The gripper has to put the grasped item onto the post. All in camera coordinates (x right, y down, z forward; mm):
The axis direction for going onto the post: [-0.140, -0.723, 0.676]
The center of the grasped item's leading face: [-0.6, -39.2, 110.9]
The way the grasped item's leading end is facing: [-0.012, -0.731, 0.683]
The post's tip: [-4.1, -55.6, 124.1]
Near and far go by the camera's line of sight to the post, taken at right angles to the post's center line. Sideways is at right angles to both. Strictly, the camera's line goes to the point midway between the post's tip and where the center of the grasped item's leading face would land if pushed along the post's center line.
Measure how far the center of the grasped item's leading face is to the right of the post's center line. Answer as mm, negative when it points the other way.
0

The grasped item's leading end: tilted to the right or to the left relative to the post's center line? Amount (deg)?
right, 7°

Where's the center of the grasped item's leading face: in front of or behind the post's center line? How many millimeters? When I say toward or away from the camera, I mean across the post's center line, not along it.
behind, 2 mm
